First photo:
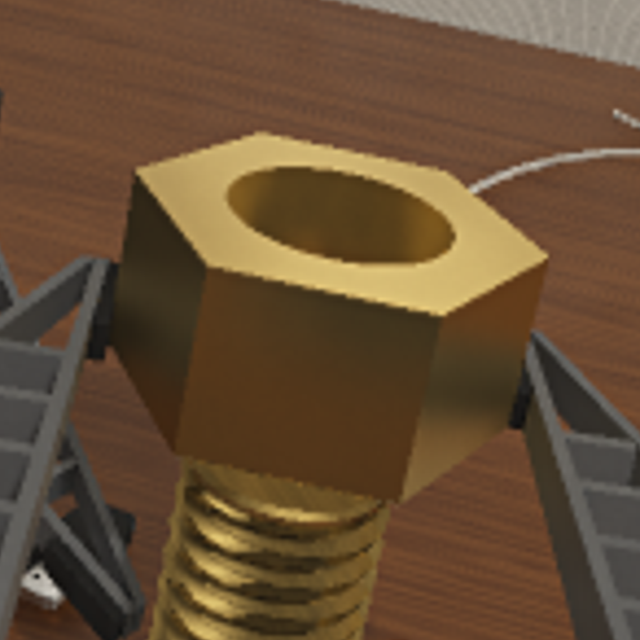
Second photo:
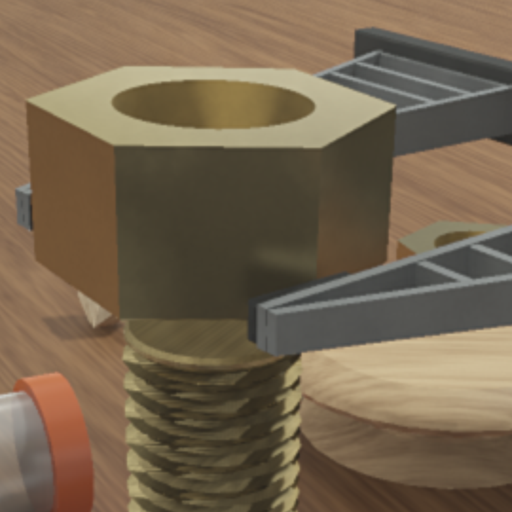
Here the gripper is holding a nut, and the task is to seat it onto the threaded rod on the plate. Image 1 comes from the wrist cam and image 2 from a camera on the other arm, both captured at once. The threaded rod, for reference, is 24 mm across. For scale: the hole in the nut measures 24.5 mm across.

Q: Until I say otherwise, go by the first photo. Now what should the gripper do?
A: It's lined up and straight, so guide it straight on.
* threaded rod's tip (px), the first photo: (292, 453)
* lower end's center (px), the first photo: (305, 385)
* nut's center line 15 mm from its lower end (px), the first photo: (331, 259)
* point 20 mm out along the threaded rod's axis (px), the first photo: (325, 287)
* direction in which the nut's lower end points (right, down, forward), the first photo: [-0.18, 0.95, 0.25]
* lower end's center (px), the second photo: (213, 262)
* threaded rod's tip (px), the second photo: (213, 323)
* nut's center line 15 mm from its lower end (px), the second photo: (213, 146)
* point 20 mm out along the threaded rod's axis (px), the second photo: (213, 173)
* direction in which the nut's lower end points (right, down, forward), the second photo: [-0.04, 0.90, 0.44]
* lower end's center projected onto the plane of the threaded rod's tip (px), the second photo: (213, 323)
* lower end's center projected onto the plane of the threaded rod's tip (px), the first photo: (292, 453)
